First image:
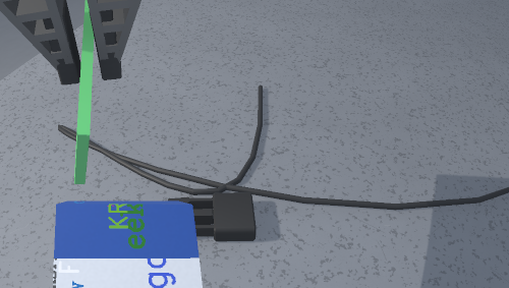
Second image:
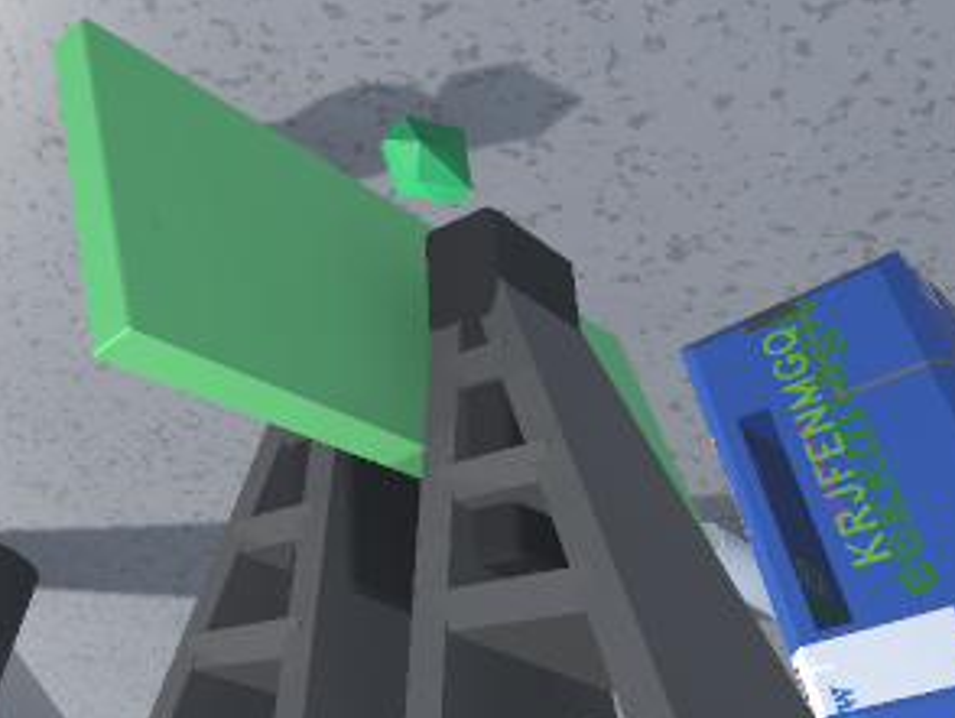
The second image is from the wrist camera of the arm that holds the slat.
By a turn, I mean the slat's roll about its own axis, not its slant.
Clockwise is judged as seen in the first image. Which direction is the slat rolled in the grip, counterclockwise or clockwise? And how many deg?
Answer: clockwise, 12°
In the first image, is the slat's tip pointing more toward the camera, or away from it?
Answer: toward
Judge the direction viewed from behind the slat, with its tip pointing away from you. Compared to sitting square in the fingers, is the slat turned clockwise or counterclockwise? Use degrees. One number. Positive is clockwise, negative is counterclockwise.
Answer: -12
